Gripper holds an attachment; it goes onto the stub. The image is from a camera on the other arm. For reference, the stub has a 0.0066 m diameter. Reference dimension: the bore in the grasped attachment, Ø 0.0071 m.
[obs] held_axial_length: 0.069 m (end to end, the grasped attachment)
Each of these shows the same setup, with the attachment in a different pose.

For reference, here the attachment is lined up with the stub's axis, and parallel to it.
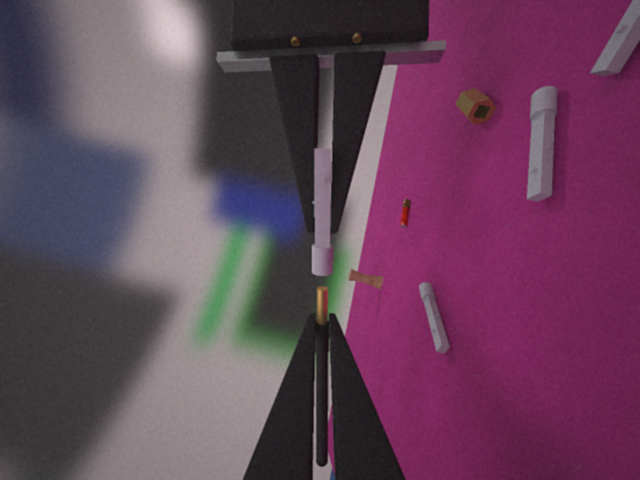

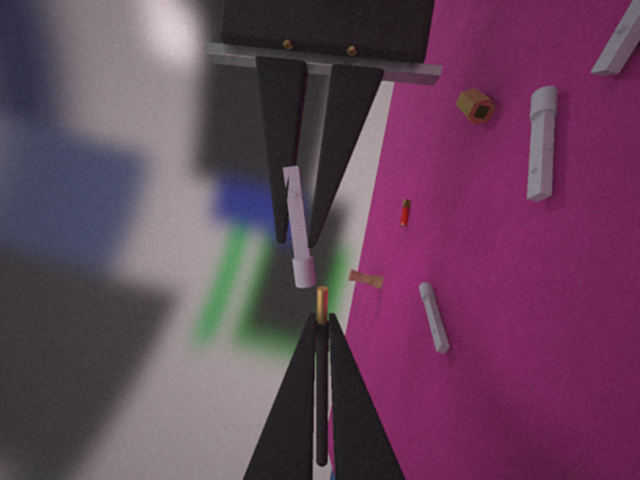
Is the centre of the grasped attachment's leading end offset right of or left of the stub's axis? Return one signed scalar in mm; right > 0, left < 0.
-10
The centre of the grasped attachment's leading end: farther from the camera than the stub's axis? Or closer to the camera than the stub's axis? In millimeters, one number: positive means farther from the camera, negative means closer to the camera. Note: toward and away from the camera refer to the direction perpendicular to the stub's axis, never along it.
1
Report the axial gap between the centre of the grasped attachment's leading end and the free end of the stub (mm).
2

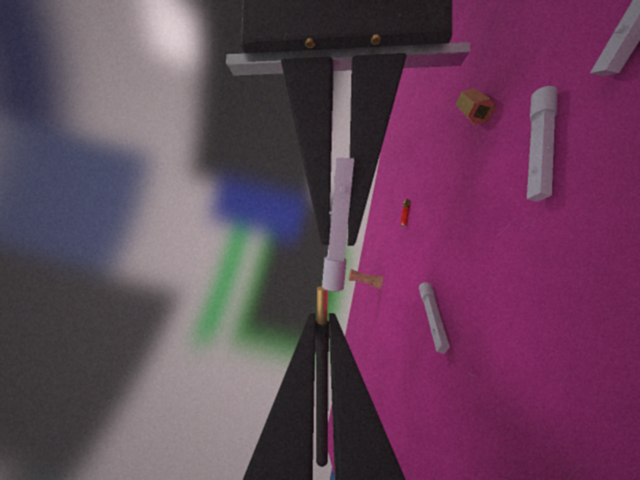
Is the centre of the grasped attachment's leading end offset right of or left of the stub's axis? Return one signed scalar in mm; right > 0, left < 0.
6
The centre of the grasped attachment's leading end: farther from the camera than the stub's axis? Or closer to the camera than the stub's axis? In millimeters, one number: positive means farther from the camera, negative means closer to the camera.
-11
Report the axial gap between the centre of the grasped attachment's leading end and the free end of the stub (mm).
5

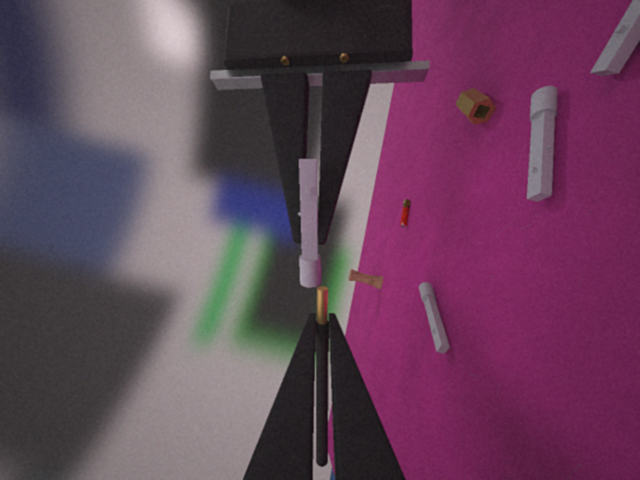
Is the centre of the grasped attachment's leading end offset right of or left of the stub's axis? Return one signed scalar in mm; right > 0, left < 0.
-7
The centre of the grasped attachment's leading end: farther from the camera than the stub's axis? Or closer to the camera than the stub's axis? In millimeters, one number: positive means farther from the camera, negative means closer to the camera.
-2
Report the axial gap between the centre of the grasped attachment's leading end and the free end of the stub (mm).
5

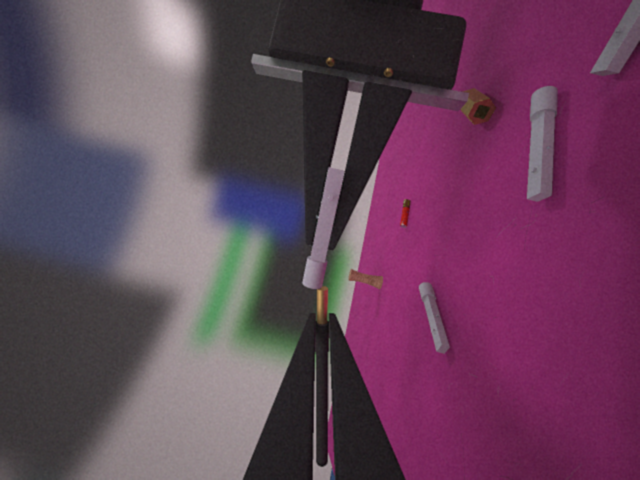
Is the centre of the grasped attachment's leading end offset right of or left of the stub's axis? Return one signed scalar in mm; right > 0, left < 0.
-6
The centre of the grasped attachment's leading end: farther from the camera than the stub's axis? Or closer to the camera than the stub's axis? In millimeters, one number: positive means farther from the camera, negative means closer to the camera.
2
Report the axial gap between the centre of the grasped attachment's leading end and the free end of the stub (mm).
1

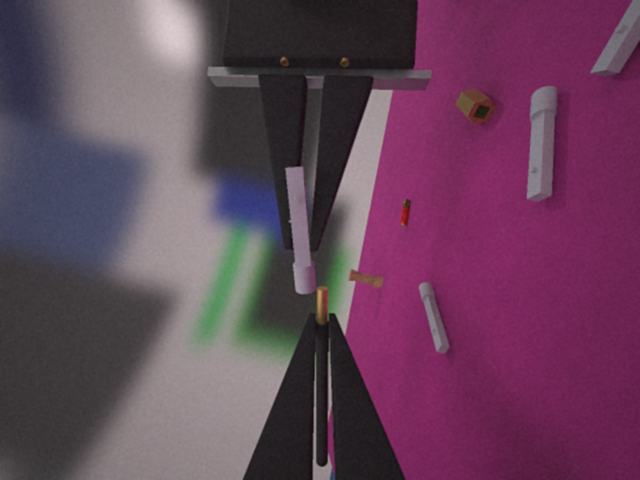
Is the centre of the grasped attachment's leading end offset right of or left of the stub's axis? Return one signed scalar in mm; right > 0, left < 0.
-10
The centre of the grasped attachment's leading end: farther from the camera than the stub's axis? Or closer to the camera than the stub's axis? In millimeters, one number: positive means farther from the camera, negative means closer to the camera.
-3
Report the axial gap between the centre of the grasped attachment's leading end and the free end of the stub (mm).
1

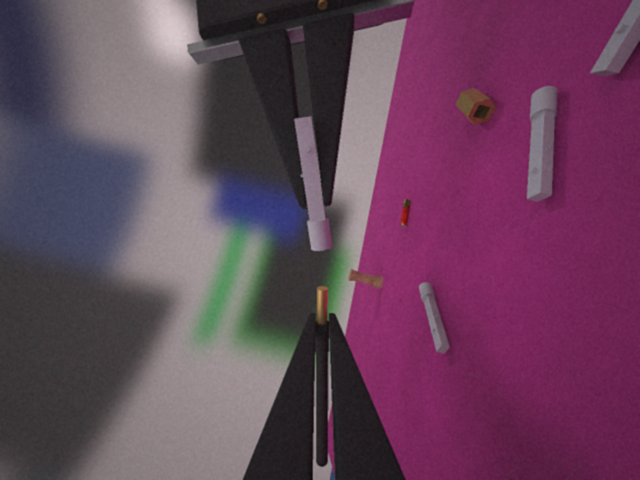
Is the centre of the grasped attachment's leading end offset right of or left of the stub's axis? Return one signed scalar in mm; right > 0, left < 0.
0
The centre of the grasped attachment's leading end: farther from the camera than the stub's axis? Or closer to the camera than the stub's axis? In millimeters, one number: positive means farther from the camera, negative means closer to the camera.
-2
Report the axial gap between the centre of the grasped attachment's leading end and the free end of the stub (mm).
25

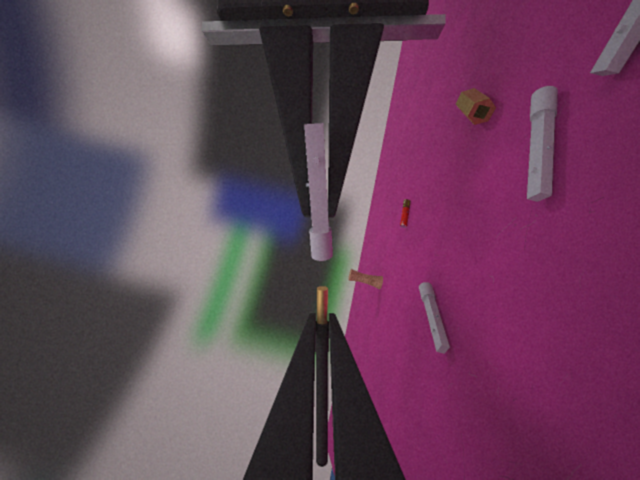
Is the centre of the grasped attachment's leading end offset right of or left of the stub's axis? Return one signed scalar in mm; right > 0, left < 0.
0
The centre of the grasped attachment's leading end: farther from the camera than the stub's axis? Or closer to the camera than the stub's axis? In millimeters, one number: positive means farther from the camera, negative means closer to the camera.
-2
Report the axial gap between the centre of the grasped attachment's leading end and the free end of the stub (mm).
21
